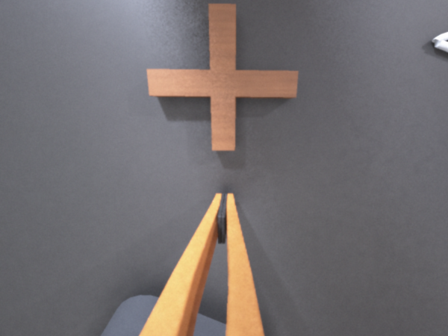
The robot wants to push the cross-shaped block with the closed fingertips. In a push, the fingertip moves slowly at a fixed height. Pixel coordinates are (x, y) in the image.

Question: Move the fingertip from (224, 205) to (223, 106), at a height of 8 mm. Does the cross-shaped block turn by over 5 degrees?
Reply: No
